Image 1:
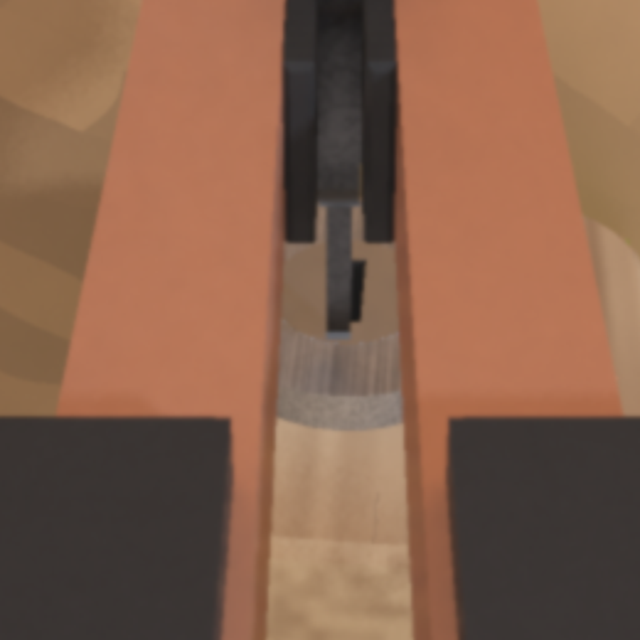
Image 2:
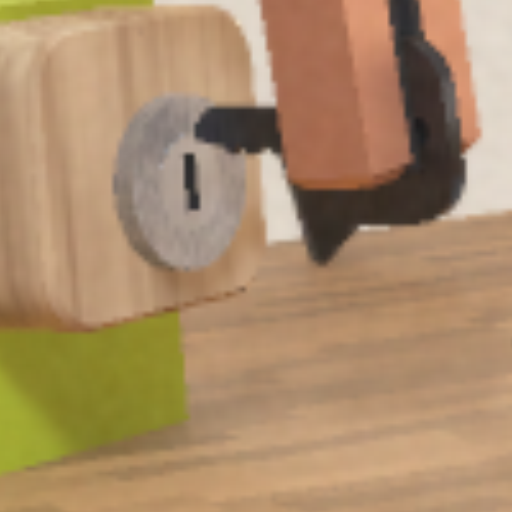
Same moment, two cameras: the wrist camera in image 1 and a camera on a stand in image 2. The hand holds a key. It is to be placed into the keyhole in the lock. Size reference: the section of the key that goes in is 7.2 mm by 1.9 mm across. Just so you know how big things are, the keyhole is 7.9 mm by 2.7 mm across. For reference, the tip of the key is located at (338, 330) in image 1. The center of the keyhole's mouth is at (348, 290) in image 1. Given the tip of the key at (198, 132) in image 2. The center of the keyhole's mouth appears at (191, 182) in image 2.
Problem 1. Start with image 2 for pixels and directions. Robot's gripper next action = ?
Turn the key 4° clockwise, as seen from its tail end. Move the key 7 mm down in the image and 1 mm away from the camera. Then slide it straight in.
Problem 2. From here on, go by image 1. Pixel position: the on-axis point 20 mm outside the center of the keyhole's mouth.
(349, 92)
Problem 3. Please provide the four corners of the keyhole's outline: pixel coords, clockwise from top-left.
(336, 259), (366, 260), (360, 323), (328, 321)
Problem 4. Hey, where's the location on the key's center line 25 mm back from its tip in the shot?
(339, 67)
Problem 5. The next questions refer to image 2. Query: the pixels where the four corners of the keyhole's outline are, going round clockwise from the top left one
(182, 155), (194, 152), (199, 208), (187, 211)
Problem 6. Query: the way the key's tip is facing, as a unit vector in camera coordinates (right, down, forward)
[-0.86, 0.03, 0.52]
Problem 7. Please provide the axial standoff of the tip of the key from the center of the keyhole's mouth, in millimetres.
2 mm
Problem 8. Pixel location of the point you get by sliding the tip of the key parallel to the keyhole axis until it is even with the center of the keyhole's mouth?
(188, 132)
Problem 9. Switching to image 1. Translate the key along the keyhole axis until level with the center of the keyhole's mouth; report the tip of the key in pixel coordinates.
(338, 348)
